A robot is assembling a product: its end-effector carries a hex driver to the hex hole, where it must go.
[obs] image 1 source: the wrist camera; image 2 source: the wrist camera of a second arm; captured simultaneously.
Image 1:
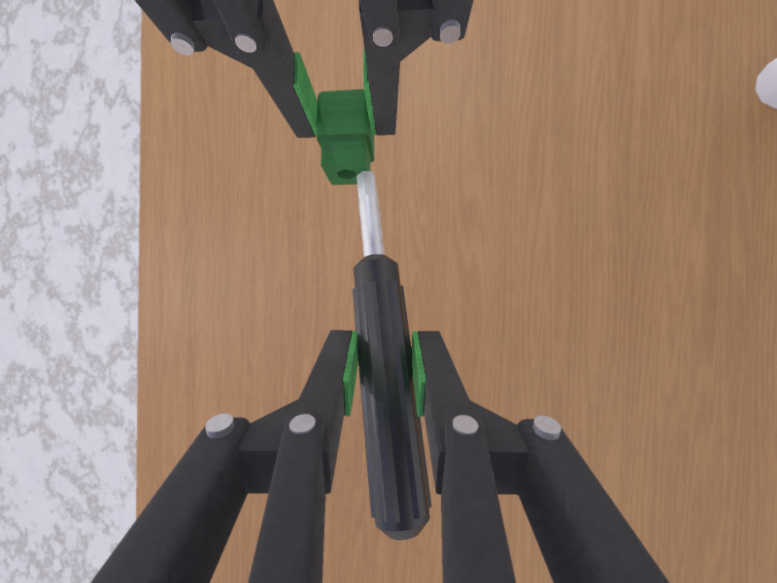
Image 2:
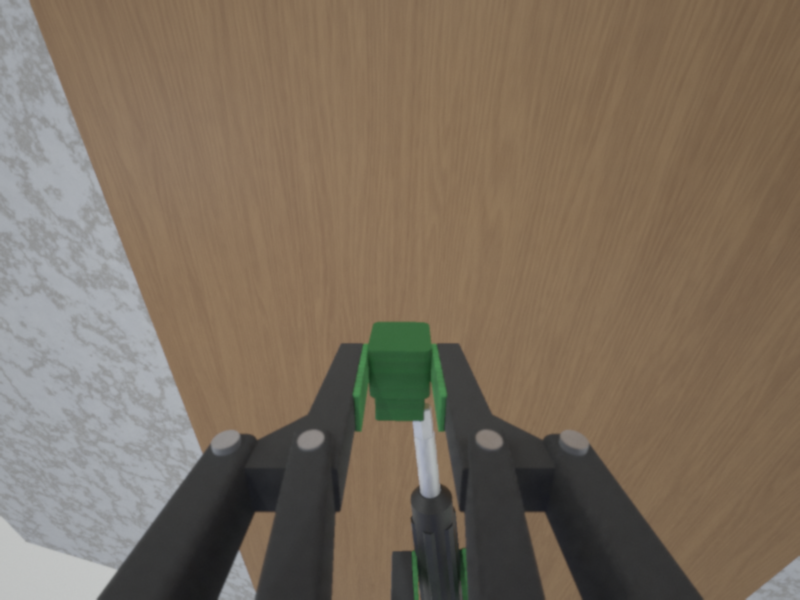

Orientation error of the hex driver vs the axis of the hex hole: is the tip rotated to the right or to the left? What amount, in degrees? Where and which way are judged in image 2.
7° left
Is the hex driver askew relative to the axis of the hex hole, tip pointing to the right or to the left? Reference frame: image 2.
Left
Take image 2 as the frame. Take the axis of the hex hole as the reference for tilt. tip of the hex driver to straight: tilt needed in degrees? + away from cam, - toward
-9°
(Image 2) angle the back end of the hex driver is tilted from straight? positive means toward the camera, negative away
+9°
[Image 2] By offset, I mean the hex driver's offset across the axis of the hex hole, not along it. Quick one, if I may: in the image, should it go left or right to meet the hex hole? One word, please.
left
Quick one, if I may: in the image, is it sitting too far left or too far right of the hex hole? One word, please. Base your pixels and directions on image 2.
right
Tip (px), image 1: (366, 175)
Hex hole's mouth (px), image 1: (347, 174)
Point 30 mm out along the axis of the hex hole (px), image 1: (346, 257)
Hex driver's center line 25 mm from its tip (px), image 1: (372, 239)
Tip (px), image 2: (421, 406)
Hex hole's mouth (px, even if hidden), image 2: (400, 404)
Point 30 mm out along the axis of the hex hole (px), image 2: (400, 473)
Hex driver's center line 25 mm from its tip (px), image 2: (428, 472)
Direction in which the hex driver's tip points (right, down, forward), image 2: [-0.11, -0.97, -0.21]
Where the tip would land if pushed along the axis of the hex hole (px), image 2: (421, 404)
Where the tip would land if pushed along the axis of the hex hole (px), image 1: (366, 173)
